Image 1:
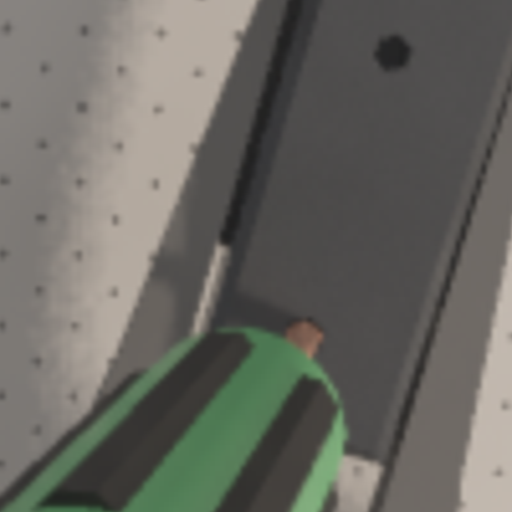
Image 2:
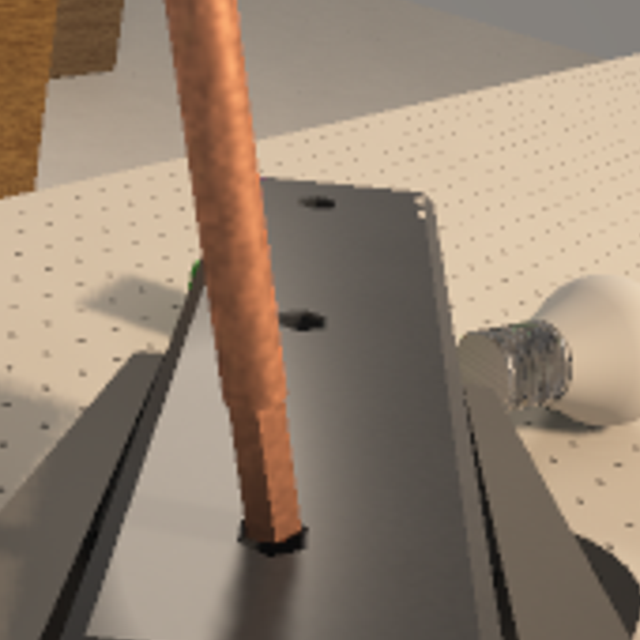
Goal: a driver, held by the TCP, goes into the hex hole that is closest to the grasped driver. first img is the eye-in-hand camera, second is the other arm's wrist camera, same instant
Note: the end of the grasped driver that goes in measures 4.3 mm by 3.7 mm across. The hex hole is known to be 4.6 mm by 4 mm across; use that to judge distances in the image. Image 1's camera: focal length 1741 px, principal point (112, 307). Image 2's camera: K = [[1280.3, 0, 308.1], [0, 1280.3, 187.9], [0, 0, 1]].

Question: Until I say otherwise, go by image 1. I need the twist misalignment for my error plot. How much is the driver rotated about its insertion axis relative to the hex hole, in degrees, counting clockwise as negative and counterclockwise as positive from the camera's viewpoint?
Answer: 9°

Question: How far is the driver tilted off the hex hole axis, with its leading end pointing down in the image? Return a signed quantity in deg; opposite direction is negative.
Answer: 3

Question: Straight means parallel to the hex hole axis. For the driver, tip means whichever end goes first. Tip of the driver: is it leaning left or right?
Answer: Right.
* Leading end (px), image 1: (304, 336)
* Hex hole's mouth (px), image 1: (304, 335)
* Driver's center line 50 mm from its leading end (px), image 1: (237, 432)
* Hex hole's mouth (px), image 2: (273, 534)
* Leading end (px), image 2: (273, 529)
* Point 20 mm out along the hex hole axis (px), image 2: (298, 261)
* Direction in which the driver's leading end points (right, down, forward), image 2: [0.11, 0.95, 0.29]
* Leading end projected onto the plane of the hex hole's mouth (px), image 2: (273, 534)
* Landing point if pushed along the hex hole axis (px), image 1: (304, 335)
